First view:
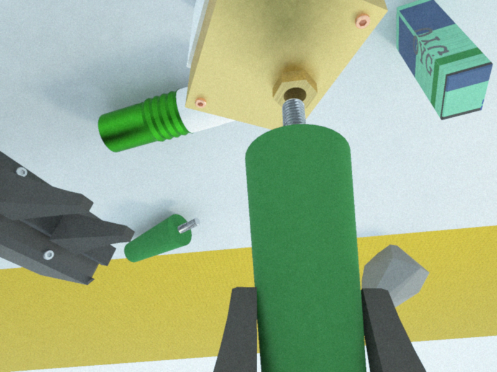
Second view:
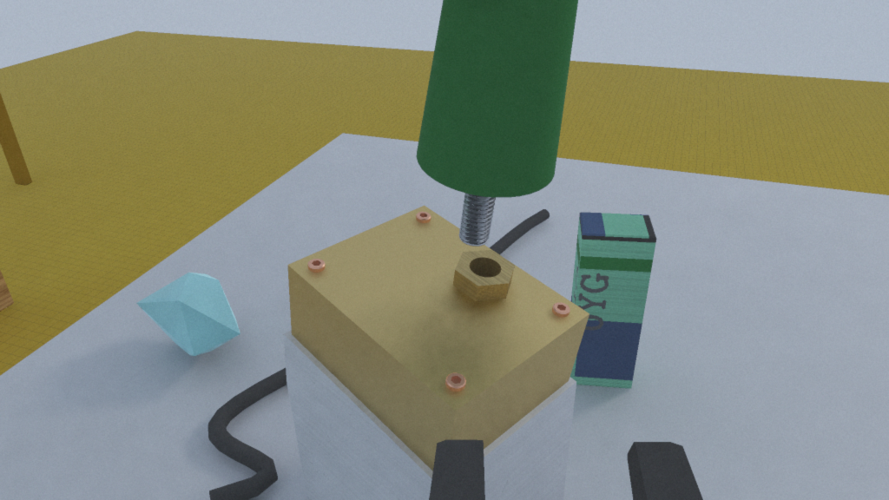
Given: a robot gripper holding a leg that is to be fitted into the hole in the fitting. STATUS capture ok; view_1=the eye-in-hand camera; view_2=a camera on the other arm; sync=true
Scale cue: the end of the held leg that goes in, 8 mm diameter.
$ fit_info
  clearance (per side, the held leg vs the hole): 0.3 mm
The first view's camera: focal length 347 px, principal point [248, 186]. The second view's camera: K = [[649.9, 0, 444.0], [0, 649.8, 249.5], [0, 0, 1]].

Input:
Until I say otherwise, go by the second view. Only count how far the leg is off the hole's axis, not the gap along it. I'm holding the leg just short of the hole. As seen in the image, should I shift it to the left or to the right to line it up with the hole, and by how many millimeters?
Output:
To the right, 4.3 mm
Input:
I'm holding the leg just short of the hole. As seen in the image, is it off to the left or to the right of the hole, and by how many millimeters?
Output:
To the left, 4.3 mm
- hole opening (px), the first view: [295, 96]
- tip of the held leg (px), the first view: [293, 105]
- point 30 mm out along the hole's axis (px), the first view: [300, 160]
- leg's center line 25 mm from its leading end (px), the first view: [297, 163]
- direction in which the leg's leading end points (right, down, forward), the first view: [0.01, -0.85, 0.52]
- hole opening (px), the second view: [485, 267]
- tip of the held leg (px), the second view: [473, 238]
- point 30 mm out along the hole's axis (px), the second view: [502, 169]
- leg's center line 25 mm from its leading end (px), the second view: [486, 153]
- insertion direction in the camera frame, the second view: [-0.10, 0.80, 0.59]
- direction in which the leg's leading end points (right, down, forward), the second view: [-0.10, 0.80, 0.59]
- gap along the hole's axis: 9.0 mm
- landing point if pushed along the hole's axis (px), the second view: [469, 265]
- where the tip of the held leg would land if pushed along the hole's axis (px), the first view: [291, 88]
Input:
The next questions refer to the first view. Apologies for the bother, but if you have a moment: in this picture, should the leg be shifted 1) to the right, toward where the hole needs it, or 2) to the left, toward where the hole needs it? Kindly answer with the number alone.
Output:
1
